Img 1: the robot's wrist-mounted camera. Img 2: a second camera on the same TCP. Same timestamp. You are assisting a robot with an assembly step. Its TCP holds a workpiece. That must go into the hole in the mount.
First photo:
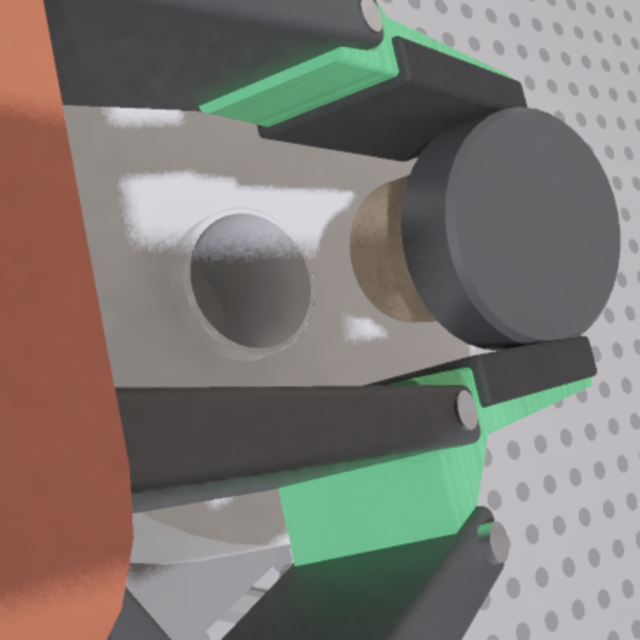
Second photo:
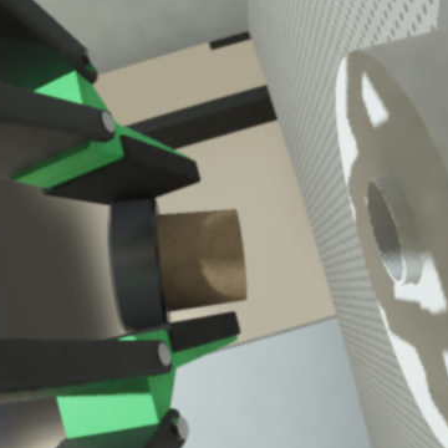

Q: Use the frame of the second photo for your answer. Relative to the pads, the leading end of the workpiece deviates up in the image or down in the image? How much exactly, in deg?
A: 8.0° down
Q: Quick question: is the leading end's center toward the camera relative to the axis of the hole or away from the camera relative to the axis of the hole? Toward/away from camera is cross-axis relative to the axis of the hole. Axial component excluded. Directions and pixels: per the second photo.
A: away
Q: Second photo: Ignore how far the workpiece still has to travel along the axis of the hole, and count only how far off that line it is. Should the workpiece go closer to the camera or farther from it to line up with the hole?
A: Closer
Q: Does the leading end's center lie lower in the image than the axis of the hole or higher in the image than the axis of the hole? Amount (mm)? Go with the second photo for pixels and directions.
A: 5.2 mm higher
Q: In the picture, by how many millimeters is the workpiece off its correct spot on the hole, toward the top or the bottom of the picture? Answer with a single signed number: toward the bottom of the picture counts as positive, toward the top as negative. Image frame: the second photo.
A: -5.2 mm
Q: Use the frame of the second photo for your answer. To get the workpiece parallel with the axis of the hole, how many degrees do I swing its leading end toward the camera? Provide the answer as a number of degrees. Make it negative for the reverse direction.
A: 4.2
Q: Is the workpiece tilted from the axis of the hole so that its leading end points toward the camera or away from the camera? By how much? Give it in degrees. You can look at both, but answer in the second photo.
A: 4.2° away
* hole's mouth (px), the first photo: [252, 279]
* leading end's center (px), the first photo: [409, 250]
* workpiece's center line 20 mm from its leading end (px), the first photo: [484, 236]
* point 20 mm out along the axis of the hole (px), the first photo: [313, 251]
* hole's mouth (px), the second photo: [384, 232]
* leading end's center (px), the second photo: [240, 254]
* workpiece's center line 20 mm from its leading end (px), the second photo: [168, 262]
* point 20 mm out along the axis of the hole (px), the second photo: [314, 253]
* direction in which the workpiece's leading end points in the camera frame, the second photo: [0.99, -0.11, -0.01]
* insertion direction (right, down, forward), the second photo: [0.96, -0.28, -0.07]
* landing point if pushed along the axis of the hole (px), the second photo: [374, 215]
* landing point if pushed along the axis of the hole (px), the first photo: [283, 305]
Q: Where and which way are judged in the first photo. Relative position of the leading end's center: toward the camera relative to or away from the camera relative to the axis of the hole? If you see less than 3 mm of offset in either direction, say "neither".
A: away
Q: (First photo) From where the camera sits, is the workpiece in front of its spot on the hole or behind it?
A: behind
